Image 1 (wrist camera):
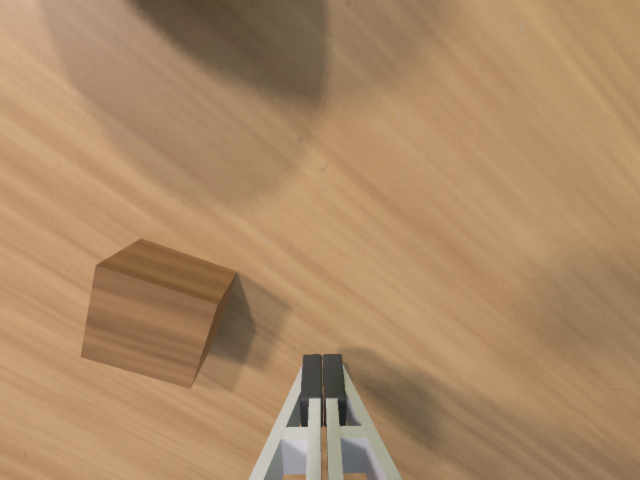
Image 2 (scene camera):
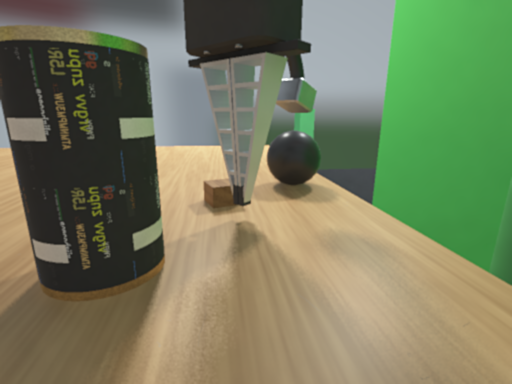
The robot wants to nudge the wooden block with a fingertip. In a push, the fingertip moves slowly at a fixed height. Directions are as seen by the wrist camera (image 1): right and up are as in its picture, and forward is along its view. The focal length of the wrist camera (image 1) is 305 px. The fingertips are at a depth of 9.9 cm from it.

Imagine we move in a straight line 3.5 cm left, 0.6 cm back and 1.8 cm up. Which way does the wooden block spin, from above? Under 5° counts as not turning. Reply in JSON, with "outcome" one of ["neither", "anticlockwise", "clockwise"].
{"outcome": "anticlockwise"}
